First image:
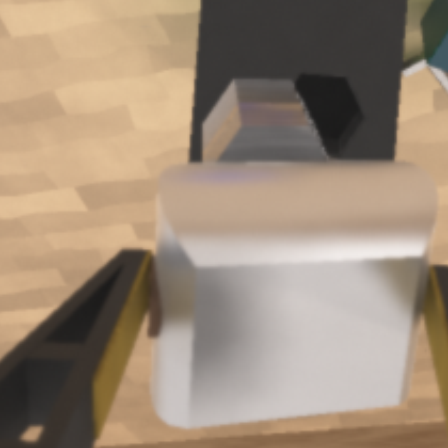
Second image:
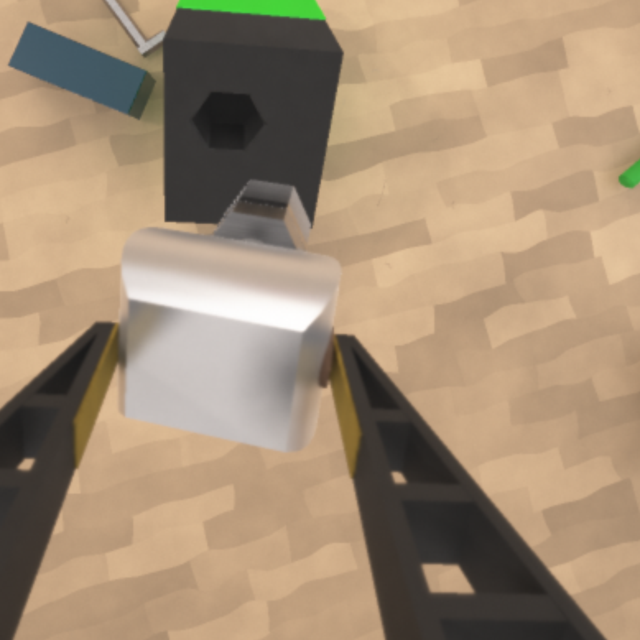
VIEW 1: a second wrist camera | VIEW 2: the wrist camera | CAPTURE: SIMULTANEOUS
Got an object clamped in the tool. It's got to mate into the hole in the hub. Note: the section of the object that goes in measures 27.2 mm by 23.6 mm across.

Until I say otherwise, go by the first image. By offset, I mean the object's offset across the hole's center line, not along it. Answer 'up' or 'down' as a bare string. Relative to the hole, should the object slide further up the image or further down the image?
down
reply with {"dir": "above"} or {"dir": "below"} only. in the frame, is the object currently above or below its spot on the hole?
{"dir": "above"}
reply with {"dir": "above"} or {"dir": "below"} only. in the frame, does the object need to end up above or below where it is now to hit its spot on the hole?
{"dir": "below"}
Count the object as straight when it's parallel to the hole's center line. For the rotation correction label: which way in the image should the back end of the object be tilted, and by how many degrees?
Left, 11.7°
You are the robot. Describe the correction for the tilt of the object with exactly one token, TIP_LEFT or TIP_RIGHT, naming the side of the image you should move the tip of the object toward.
TIP_RIGHT
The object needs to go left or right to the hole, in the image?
Right
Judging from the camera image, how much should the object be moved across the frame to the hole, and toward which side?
13.8 mm toward the right
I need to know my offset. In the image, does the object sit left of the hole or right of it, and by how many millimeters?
Left of it, 13.8 mm
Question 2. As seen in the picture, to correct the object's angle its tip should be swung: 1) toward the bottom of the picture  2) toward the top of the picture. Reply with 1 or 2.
1
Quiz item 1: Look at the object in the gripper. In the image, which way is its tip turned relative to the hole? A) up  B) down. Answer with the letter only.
A
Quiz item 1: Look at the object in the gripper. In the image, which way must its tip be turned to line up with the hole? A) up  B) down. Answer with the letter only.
B
